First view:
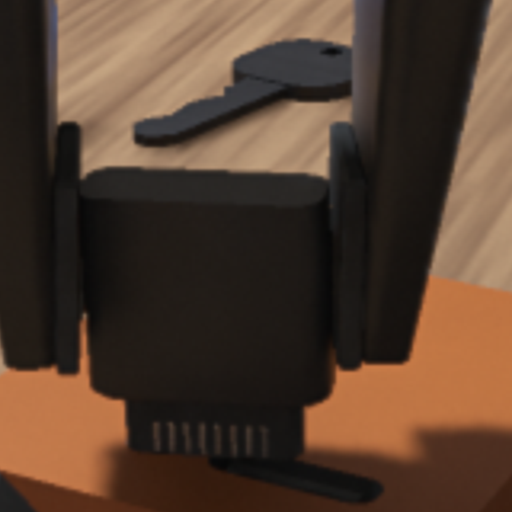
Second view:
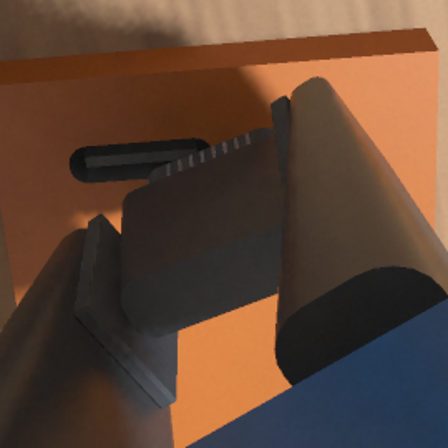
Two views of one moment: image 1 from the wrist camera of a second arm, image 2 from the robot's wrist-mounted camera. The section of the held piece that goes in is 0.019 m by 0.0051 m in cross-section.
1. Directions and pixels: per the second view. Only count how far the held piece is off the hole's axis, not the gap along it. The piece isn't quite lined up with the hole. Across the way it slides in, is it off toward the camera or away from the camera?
away
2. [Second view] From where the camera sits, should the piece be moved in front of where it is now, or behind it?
in front
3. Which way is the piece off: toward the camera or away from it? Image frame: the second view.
Away from the camera, 1 mm.
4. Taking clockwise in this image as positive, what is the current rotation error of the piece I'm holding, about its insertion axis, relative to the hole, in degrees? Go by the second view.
-18.4°
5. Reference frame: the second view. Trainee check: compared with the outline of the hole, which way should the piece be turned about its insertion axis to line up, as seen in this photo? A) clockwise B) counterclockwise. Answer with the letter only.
A
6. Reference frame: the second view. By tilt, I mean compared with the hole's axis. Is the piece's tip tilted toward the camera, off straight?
No.
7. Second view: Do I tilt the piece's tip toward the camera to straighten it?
Yes.
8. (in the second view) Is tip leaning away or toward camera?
away
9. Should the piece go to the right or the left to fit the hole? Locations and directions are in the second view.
It should go to the left.
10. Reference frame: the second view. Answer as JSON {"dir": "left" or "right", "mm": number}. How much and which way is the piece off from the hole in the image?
{"dir": "right", "mm": 10}
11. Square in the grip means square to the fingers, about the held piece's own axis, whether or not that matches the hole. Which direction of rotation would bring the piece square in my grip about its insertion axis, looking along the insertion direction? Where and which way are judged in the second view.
Counterclockwise
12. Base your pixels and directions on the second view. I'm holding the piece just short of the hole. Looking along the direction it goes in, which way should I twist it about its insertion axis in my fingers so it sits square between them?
Counterclockwise
